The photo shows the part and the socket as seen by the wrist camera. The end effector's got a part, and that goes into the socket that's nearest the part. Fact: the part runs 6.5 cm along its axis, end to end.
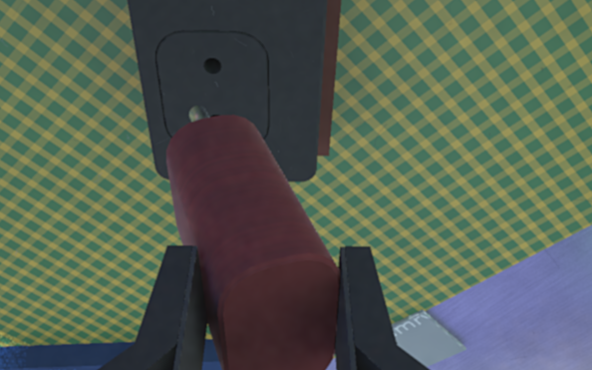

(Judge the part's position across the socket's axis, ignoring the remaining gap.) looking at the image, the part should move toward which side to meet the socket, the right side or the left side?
the right side
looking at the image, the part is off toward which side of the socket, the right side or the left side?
the left side
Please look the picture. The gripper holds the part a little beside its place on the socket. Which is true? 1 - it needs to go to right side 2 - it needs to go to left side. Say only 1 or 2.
1
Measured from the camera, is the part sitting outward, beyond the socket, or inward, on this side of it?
Inward
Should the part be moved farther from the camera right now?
Yes
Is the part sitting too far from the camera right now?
No
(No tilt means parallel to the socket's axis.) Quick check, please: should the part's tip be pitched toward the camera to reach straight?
Yes
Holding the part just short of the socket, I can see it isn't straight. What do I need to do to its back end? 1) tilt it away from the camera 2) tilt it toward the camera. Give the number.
1
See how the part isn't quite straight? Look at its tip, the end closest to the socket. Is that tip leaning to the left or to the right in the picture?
Left
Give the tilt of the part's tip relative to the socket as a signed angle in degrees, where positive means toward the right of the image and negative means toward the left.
-18°
